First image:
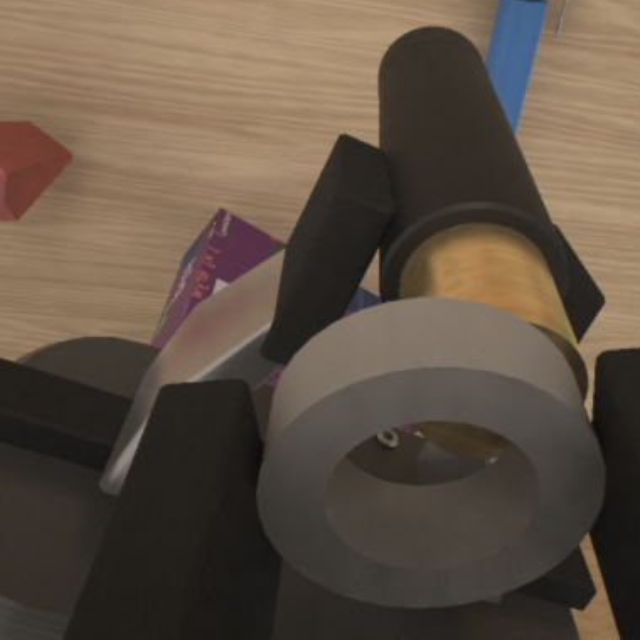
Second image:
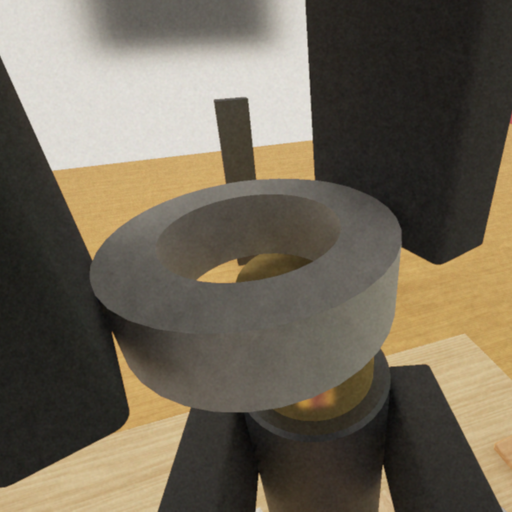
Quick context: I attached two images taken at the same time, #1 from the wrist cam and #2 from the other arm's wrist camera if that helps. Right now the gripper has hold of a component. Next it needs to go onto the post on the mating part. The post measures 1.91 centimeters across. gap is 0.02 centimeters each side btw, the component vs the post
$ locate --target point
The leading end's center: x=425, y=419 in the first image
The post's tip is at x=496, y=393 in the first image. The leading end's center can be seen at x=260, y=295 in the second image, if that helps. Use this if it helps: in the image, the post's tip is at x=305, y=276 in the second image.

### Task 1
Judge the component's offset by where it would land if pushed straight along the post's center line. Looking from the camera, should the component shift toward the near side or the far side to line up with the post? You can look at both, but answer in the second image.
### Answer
Far side
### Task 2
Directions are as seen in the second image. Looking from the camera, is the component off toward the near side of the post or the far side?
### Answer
Near side
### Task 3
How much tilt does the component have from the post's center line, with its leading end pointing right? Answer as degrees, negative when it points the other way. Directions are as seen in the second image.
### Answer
0
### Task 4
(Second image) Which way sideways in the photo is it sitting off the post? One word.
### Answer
left
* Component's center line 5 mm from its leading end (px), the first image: x=429, y=461
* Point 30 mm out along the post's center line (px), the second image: x=284, y=6
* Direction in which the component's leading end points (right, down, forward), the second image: [0.07, 0.85, 0.51]
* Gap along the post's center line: 1.3 mm
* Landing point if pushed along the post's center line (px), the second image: x=261, y=304
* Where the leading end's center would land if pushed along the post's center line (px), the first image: x=424, y=409
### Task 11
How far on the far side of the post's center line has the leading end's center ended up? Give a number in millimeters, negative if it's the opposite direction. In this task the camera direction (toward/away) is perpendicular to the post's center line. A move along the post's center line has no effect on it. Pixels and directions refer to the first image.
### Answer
1.0
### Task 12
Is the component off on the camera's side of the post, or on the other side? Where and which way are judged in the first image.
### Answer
the other side
